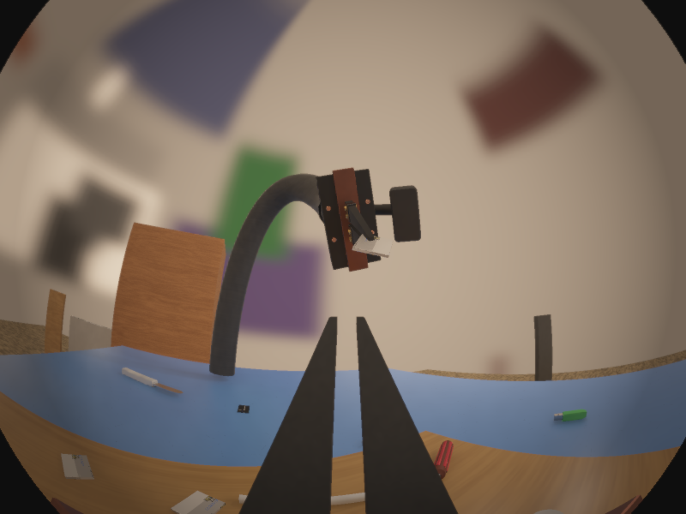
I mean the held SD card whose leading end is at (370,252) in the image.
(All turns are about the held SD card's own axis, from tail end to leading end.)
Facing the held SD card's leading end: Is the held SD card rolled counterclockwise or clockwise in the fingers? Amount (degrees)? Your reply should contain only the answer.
16.4° clockwise

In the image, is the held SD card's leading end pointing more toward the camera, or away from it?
Toward

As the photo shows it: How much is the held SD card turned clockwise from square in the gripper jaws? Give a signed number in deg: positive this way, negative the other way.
16.4

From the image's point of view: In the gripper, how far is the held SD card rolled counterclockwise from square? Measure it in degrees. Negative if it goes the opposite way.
-16.4
